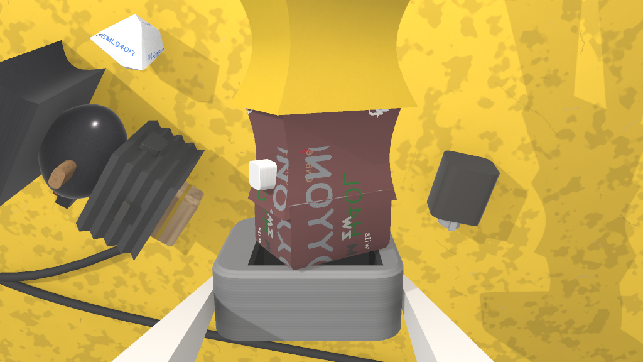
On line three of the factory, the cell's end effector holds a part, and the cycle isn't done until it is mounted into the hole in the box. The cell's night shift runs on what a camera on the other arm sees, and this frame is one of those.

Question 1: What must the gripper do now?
Turn the part 31.3° clockwise, as seen from its rear end. Move the part 2 mm left and 2 mm to the far side. Then slide it straight in.

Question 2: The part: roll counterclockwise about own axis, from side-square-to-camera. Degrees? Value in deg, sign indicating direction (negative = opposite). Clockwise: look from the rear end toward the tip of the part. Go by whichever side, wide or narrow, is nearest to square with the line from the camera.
31.6
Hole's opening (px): (315, 246)
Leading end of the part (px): (321, 245)
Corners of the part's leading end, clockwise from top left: (258, 243), (344, 226), (386, 247), (292, 270)
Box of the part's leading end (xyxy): [258, 226, 386, 270]
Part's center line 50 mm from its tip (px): (323, 42)
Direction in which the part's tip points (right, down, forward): [-0.01, 0.97, 0.25]
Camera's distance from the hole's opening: 12.6 cm
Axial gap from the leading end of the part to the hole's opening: 1 mm
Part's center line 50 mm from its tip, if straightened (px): (322, 42)
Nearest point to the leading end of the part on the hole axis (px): (315, 243)
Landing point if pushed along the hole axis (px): (321, 248)
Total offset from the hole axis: 2 mm
